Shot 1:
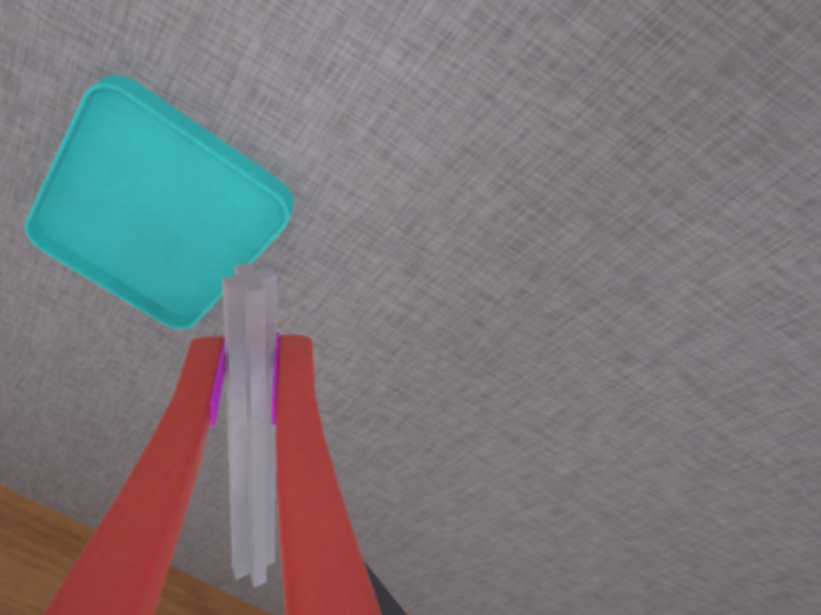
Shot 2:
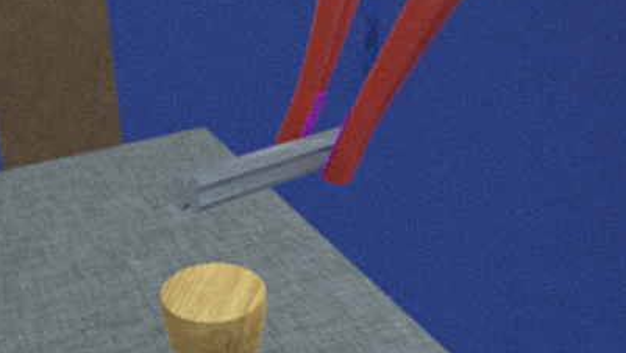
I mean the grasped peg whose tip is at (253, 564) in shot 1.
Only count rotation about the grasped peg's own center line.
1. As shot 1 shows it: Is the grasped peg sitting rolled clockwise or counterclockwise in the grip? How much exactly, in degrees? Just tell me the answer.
counterclockwise, 22°

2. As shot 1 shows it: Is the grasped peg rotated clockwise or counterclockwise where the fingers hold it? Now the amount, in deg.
counterclockwise, 22°

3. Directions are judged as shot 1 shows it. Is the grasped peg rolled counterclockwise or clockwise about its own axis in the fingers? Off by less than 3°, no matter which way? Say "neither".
counterclockwise

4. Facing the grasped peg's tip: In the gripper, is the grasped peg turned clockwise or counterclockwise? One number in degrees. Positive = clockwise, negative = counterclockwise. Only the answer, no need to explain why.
22
